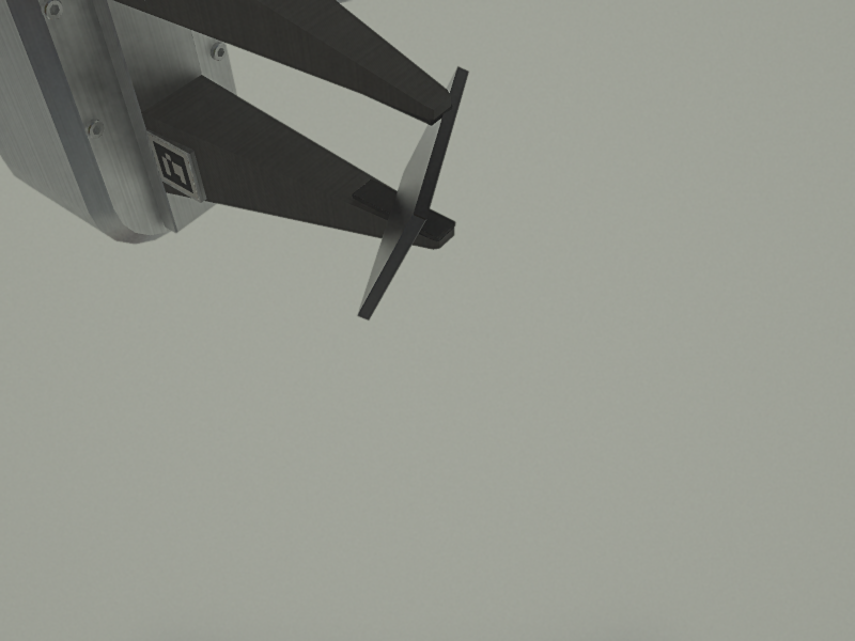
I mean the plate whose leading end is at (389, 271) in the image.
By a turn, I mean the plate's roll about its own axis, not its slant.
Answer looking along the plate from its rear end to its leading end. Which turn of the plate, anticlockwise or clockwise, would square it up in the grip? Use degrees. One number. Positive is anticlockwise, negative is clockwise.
-24

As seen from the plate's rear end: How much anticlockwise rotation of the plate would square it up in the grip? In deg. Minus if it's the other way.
-24

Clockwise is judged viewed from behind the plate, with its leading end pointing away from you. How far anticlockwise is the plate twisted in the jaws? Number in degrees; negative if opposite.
24
